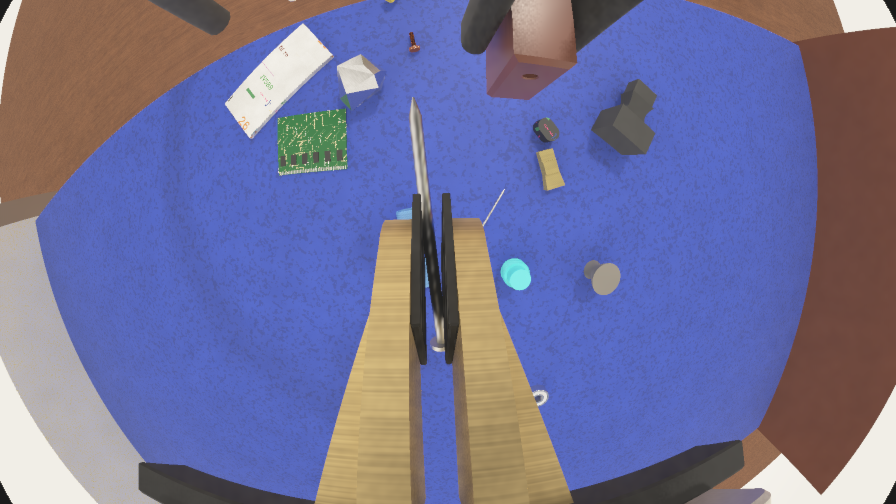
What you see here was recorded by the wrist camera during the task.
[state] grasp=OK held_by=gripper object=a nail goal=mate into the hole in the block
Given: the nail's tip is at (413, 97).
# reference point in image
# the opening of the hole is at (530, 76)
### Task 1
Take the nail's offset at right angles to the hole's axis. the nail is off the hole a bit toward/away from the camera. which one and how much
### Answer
toward, 6.0 mm
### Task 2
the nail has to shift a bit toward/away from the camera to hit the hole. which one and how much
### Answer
away, 6.0 mm
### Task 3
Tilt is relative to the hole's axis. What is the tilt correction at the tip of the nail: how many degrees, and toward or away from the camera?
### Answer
5° away from the camera
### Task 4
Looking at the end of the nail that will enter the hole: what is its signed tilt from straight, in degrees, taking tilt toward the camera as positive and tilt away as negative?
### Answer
5°
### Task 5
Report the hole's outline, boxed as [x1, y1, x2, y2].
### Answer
[522, 74, 538, 79]
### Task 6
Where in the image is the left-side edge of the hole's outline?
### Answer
(522, 76)
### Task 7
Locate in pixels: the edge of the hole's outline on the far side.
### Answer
(528, 79)
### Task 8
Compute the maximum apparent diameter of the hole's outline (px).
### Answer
16
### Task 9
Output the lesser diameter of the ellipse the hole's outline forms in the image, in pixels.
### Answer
5
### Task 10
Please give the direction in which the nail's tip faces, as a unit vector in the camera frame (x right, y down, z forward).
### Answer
[-0.10, -0.95, -0.30]
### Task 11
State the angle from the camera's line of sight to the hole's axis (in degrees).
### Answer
71
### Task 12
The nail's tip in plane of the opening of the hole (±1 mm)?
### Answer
no
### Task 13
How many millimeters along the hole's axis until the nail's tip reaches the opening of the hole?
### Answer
6.2 mm
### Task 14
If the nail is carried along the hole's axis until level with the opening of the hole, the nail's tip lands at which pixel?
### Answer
(413, 65)
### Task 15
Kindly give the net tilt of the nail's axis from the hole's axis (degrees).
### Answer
7
